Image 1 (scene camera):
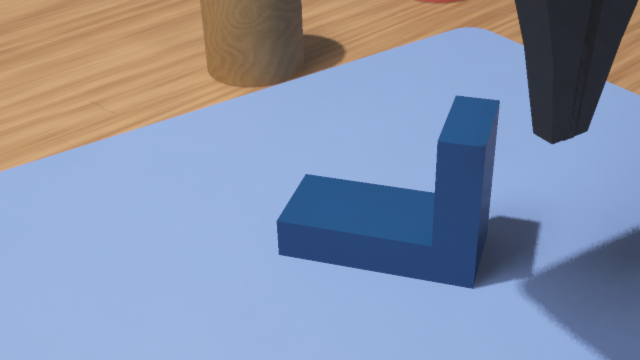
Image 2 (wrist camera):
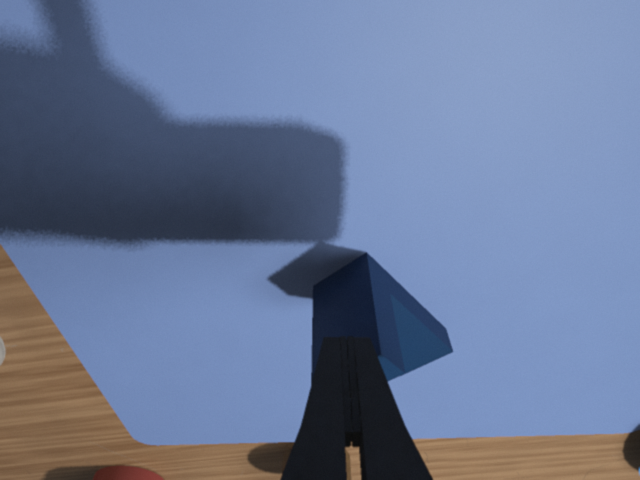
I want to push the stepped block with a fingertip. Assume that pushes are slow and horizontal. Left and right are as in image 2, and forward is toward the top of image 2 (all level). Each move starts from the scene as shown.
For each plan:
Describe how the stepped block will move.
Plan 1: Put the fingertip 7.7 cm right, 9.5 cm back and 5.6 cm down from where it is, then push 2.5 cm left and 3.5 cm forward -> It slides, and turns counterclockwise by about 10° (seen from above).
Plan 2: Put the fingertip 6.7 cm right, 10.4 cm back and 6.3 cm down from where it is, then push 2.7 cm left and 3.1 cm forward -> It slides along with almost no turn.
